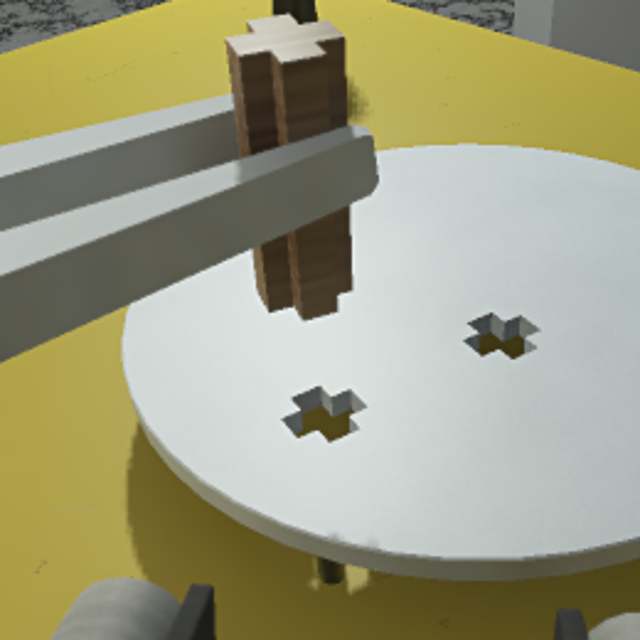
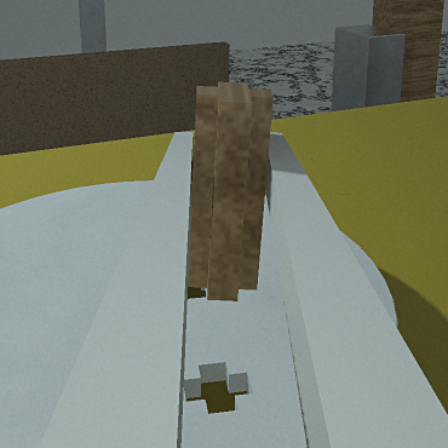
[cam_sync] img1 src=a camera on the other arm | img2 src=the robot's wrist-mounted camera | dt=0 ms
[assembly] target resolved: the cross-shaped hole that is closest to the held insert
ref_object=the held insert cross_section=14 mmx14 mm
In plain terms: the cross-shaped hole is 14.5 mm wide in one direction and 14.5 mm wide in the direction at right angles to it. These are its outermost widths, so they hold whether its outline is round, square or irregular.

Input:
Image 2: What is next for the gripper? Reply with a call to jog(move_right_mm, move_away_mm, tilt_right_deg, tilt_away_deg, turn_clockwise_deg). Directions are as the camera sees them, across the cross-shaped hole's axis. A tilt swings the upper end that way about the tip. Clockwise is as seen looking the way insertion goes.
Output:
jog(-0.9, 1.4, -3, -1, -9)
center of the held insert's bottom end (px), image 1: (305, 291)
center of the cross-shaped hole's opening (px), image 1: (324, 413)
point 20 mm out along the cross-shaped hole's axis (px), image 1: (315, 322)
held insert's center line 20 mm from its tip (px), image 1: (296, 177)
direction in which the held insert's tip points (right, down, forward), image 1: [0.01, 0.71, 0.71]
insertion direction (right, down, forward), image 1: [0.04, 0.74, 0.67]
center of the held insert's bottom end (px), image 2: (221, 280)
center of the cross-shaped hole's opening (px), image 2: (217, 386)
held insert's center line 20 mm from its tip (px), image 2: (227, 189)
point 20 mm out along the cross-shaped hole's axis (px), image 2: (217, 306)
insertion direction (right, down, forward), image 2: [0.01, 0.97, 0.26]
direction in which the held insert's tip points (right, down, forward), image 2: [-0.05, 0.97, 0.25]
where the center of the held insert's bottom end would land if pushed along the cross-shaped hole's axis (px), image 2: (221, 391)
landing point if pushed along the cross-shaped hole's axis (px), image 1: (319, 418)
